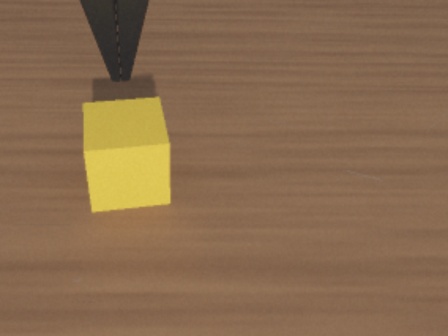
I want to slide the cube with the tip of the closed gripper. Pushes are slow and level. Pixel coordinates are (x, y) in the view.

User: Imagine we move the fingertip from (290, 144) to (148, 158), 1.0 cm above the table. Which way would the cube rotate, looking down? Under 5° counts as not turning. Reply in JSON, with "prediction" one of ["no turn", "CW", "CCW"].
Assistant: {"prediction": "no turn"}
